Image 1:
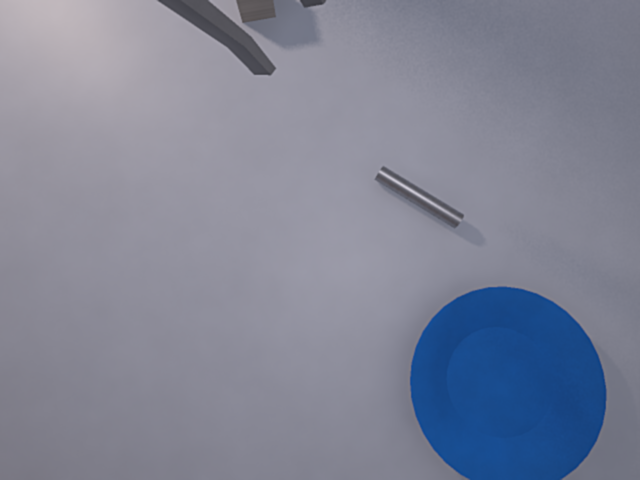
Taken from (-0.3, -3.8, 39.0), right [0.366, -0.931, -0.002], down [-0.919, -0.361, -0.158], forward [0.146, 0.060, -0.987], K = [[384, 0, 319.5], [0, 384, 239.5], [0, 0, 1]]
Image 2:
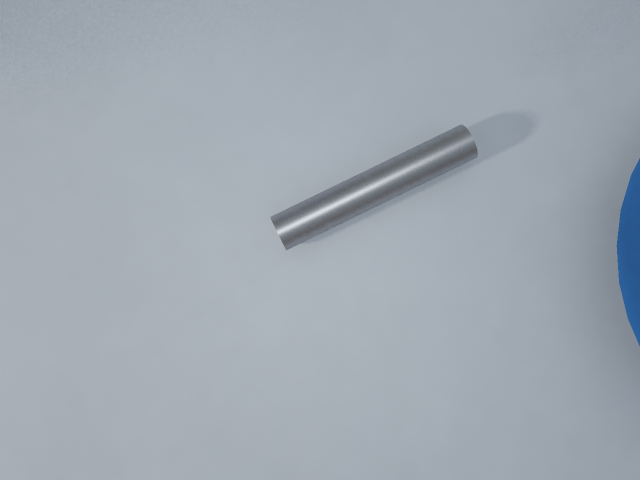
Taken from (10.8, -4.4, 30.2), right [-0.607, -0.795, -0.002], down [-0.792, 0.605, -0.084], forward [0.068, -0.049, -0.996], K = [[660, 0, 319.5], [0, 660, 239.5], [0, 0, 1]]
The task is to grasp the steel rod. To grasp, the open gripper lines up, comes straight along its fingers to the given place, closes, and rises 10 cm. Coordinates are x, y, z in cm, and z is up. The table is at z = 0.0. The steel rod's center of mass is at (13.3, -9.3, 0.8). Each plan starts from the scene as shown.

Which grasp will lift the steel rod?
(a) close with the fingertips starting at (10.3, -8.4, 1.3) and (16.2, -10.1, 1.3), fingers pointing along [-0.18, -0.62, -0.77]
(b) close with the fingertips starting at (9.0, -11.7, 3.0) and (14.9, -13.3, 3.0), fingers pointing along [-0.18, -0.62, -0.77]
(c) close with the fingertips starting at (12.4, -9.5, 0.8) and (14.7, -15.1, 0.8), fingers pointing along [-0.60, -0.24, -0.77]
(a)
